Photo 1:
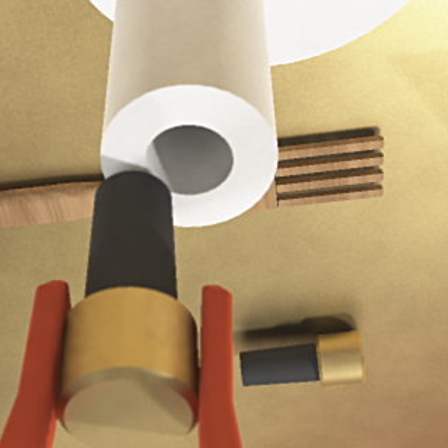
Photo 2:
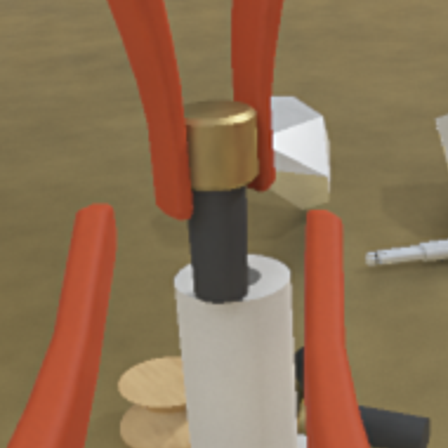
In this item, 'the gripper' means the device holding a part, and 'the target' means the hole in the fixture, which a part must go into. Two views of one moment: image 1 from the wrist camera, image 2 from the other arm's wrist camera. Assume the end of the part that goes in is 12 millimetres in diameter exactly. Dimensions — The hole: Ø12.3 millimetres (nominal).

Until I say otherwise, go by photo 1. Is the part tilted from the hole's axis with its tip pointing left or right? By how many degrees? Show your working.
Tip at (133,201)
30 mm back along its center line: (129,365)
If it were straight, that would be at (123,367)
The difference has a component of 6.4 px right
At about 8.31 px/mm, that's 6.4 / 8.31 = 0.8 mm
Its rear end leans asin(0.8 / 30) = 2° that way, so its tip points left
Final answer: left, 2°
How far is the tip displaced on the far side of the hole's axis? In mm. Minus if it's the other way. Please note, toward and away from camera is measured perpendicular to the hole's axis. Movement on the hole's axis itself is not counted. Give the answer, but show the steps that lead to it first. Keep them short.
Photo 1: tip at (133,201), hole at (189,161)
Photo 2: tip at (221,292), hole at (232,277)
Let g be the gap along the axis, d the offset away from photo 1's camera, and s the offset to the right in photo 1
s ≈ -7.6 mm
In photo 1 it looks 5.6 mm out along the axis: 0.63 g + 0.78 d + 0.04 s = 5.6
In photo 2 it looks -2.9 mm out along the axis: 0.91 g - 0.34 d + 0.24 s = -2.9
Solving: g = 1.3 mm, d = 6.5 mm
Final answer: 6.5
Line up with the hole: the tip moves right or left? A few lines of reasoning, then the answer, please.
Tip at (133,201), hole at (189,161)
Gap along the axis ≈ 1.2 mm
Pushed straight in, it lands at (133,195)
Its miss has a component of 54.2 px left
Scale that way ≈ 7.15 px/mm
Offset = 54.2 / 7.15 = 7.6 mm
Final answer: right
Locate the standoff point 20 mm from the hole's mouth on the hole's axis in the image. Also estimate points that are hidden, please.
(188,264)
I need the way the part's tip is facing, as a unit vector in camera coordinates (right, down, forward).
[-0.03, -0.76, 0.65]
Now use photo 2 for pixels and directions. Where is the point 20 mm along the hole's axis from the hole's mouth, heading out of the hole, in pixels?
(226,187)
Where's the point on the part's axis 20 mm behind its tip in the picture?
(216,198)
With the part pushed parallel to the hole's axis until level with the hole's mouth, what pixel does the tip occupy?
(221,297)
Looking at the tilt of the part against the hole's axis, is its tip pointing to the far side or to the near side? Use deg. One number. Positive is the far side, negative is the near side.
-1
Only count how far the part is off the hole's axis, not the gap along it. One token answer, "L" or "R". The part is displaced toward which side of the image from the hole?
L
